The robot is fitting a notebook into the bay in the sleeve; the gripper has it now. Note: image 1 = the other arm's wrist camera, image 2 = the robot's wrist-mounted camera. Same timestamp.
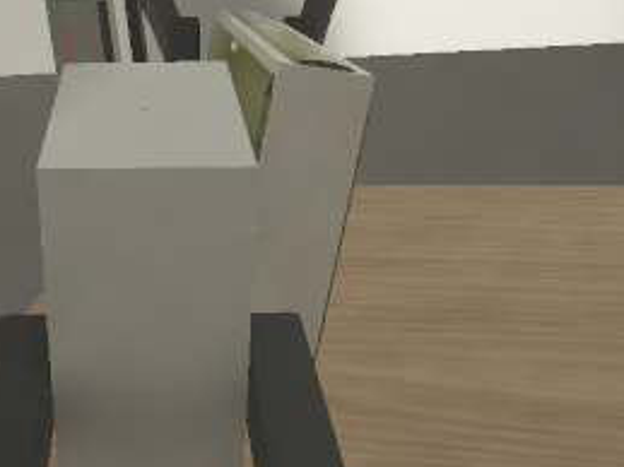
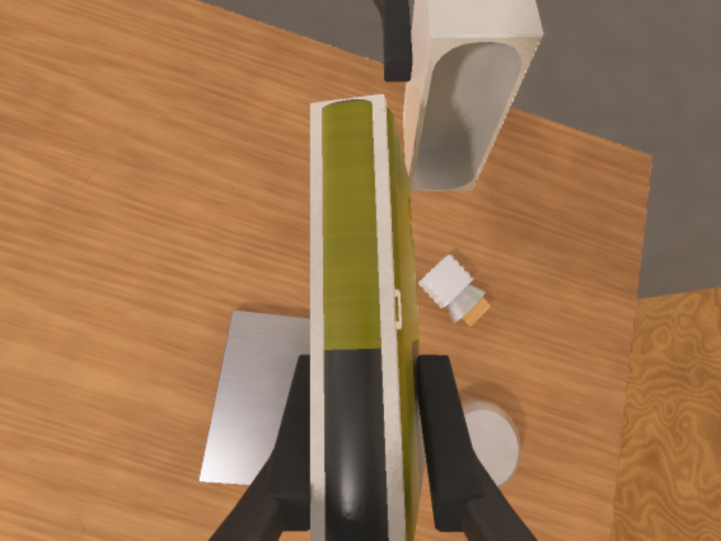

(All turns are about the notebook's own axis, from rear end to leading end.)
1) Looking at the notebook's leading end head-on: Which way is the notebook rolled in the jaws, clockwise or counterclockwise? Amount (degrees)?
Clockwise, 10°

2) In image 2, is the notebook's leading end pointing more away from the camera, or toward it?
Away
